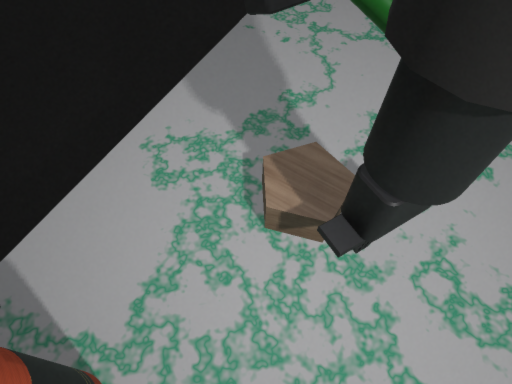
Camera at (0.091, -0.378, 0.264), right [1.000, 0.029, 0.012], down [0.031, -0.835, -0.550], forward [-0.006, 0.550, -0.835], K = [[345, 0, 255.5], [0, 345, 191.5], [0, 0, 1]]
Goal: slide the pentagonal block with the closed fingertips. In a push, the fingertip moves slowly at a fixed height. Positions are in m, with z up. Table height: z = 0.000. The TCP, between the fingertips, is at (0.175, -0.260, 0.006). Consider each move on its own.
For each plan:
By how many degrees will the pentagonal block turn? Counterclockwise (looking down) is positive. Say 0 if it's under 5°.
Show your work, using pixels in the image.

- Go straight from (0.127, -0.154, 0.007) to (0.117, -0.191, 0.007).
Center of mass: (303, 191)
Path: (295, 146) to (286, 176)
Looking along the push, its line passes 0.018 m right of the center of mass.
Pushing on the right turns it counterclockwise.
Answer: 11

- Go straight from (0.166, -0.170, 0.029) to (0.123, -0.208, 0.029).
Center of mass: (303, 191)
Path: (342, 144) to (296, 177)
Looking along the push, its line passes 0.009 m right of the center of mass.
Pushing on the right turns it counterclockwise.
Answer: 21
